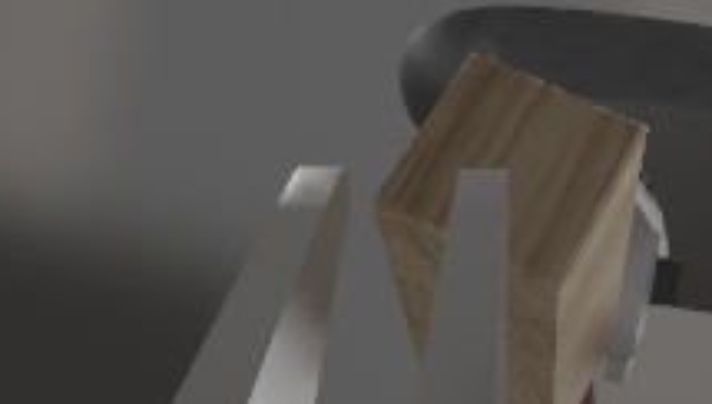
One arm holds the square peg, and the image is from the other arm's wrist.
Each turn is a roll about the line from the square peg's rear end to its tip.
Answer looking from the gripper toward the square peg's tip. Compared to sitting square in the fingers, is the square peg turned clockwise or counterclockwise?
counterclockwise

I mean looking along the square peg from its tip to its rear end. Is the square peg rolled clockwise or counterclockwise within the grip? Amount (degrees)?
clockwise, 16.0 deg
